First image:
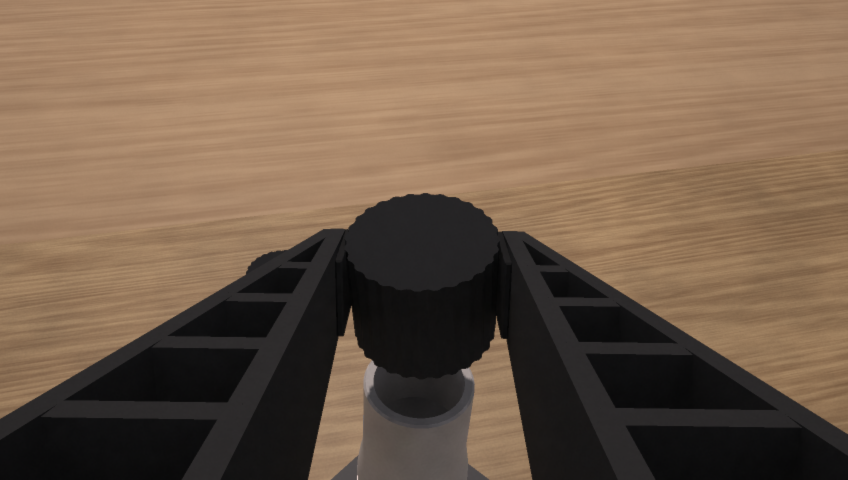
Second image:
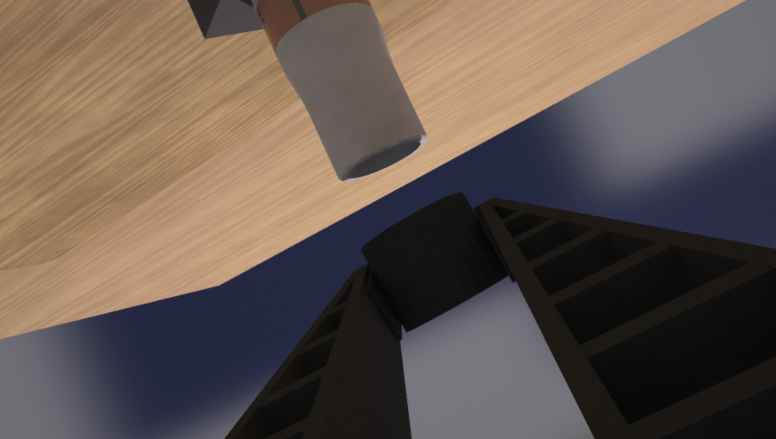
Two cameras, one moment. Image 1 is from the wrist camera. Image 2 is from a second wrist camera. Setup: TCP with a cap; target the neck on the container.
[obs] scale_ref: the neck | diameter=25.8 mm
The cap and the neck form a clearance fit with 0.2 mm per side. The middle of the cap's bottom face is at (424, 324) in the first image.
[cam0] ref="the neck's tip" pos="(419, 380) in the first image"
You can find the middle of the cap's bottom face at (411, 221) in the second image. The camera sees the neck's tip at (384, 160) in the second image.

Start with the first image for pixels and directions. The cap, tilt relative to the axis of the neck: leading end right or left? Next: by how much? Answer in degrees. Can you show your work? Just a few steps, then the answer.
Leading end at (424, 324)
20 mm back along its center line: (422, 254)
If it were straight, that would be at (430, 254)
The difference has a component of 8.1 px left
At about 5.02 px/mm, that's 8.1 / 5.02 = 1.6 mm
Its tail end leans asin(1.6 / 20) = 5° that way, so its leading end points right
Answer: 5° right
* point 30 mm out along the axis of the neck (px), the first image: (426, 285)
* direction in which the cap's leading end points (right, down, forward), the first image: [0.03, 0.77, 0.63]
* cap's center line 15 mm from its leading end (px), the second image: (440, 272)
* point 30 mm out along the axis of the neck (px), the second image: (432, 264)
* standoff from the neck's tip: 17.7 mm
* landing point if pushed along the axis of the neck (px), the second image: (383, 161)
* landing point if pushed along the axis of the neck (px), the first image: (420, 378)
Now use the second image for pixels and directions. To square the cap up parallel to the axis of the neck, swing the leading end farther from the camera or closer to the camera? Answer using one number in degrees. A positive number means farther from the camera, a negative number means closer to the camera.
0
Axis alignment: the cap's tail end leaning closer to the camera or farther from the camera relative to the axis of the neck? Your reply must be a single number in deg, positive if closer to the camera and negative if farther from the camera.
0
